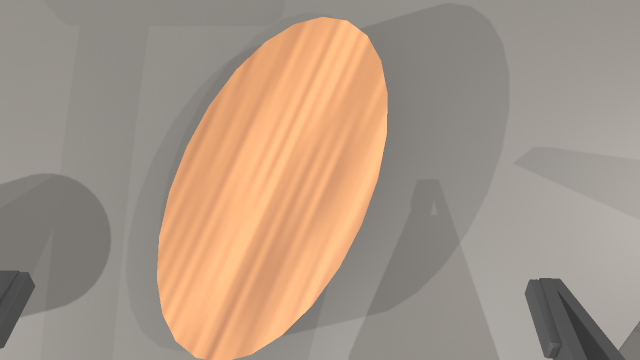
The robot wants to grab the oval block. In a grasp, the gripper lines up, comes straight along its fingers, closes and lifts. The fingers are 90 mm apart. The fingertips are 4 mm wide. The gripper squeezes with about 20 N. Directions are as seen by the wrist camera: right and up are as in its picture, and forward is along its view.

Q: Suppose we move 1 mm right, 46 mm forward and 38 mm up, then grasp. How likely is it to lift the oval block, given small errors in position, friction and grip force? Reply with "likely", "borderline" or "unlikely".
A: borderline
